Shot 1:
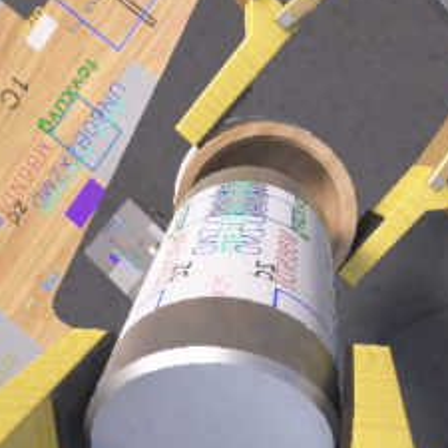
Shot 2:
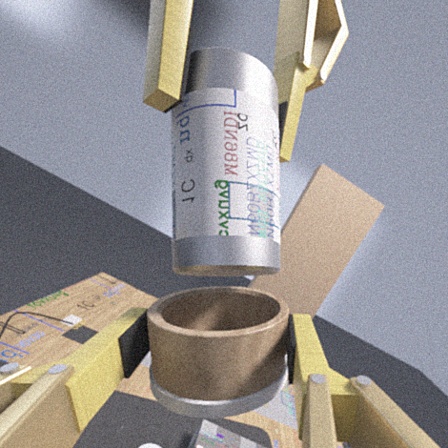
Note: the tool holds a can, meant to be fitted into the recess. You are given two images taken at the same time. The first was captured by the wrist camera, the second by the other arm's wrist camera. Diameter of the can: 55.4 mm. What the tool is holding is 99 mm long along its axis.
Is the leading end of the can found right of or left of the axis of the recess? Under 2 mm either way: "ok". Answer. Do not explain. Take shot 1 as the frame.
left
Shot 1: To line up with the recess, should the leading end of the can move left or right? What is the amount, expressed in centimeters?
right, 0.74 cm
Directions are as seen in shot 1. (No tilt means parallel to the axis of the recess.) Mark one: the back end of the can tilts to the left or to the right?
left
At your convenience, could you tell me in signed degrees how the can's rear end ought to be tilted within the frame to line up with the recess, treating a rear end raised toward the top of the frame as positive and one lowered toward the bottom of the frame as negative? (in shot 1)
+15°
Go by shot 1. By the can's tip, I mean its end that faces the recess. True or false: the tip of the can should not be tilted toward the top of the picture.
True
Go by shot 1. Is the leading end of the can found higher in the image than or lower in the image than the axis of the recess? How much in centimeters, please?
lower, 0.42 cm
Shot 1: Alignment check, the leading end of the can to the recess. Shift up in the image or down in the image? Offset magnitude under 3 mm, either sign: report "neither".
up
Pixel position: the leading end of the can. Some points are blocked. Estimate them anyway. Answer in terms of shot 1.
(253, 238)
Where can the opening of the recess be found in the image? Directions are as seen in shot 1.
(269, 217)
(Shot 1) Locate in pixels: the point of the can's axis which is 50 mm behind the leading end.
(238, 320)
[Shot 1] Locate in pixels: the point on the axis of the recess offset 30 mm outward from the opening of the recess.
(278, 235)
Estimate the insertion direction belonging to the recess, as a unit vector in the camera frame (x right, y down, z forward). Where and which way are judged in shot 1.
[-0.23, -0.32, 0.92]
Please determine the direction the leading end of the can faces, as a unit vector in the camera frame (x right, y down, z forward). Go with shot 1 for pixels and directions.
[-0.05, -0.56, 0.83]
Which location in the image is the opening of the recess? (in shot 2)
(221, 305)
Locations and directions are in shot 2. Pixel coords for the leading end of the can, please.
(228, 273)
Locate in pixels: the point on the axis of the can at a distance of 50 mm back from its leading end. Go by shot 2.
(227, 180)
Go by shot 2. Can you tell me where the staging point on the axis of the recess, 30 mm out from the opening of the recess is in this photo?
(220, 247)
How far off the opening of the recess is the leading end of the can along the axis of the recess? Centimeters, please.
1.48 cm
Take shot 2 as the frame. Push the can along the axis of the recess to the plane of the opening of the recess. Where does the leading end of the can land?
(228, 300)
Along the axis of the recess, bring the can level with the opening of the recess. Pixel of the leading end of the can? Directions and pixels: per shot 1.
(250, 229)
